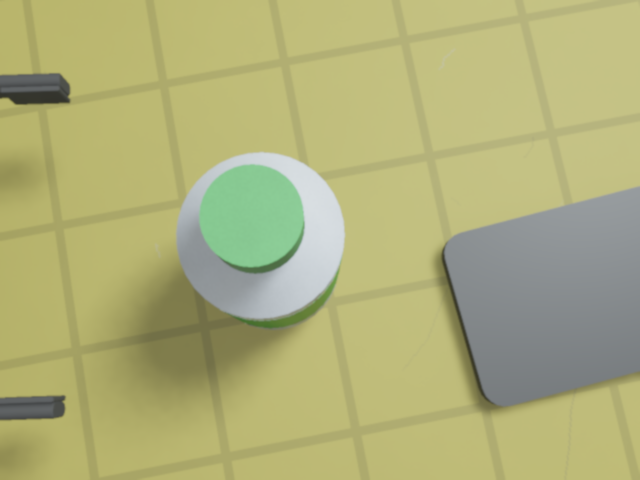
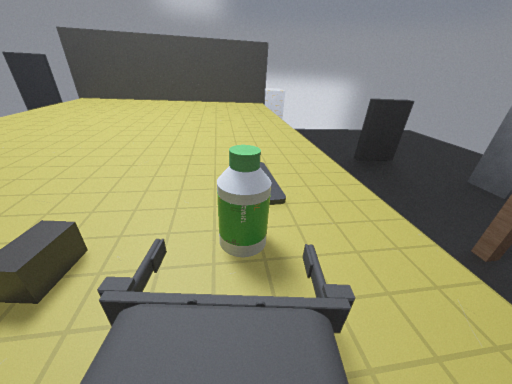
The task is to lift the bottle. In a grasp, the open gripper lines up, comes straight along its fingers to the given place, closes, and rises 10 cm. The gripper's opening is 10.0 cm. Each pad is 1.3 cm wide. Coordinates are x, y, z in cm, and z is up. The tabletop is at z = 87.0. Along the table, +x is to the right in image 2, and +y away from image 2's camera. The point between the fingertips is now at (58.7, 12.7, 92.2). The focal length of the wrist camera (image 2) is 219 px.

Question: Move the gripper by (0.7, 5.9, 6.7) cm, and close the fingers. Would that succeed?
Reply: No
